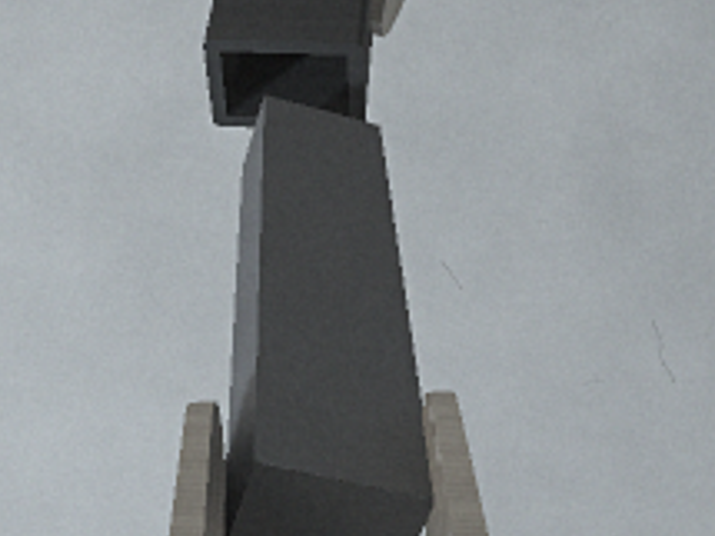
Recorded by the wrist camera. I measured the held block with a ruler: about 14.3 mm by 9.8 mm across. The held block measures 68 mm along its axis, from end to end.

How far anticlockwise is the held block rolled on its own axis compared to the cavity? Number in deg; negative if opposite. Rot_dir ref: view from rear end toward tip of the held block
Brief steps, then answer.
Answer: Across its tip, its midline runs from (253, 131) to (367, 161)
Matched to the cavity, that would run from (251, 148) to (370, 144)
So it's rolled about 18° clockwise
Answer: -18

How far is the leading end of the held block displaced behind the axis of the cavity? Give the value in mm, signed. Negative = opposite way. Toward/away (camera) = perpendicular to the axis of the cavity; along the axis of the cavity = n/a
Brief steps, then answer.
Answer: Tip at (310, 146), cavity at (285, 86)
Gap along the axis ≈ 6.9 mm
Pushed straight in, it lands at (315, 106)
Its miss has a component of 15.5 px away from the viewer
Scale that way ≈ 5.82 px/mm
Offset = 15.5 / 5.82 = 2.7 mm
Answer: 2.7

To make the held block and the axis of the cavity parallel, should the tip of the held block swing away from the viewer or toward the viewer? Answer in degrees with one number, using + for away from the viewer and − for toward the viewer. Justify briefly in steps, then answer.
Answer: If it were straight, the held block would be seen about 47° from end-on
It's seen about 25° from end-on
Its rear end leans 47 - 25 = 22° toward the viewer, so its tip points away from the viewer
Answer: -22

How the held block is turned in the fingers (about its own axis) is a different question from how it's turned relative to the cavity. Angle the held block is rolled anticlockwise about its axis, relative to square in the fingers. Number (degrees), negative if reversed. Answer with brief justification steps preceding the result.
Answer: Across its tip, its midline runs from (253, 131) to (367, 161)
Square in the fingers, that would run from (251, 148) to (370, 143)
So it's rolled about 19° clockwise
Answer: -19

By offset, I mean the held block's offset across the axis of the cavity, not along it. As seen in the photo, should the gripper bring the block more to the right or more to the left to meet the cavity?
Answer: It should bring it more to the left.

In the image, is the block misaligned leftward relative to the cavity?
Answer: No
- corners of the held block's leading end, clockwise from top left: (264, 94), (380, 125), (355, 195), (242, 166)
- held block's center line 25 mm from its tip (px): (315, 250)
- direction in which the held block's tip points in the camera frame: [-0.05, -0.44, 0.90]
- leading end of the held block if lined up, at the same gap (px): (279, 126)
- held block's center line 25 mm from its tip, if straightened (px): (290, 313)
